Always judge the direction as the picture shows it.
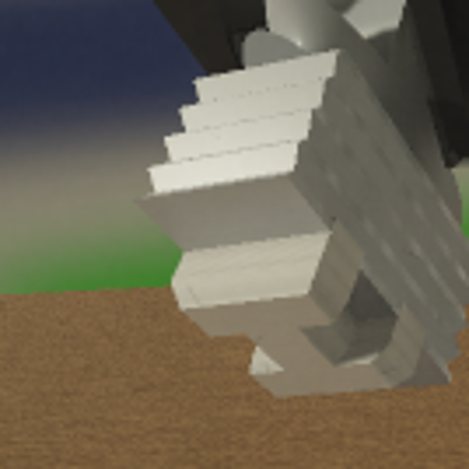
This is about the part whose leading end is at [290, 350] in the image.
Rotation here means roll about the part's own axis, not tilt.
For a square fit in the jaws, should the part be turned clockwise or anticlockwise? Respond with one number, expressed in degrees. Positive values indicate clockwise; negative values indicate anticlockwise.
+7
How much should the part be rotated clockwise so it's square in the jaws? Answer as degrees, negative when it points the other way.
+7
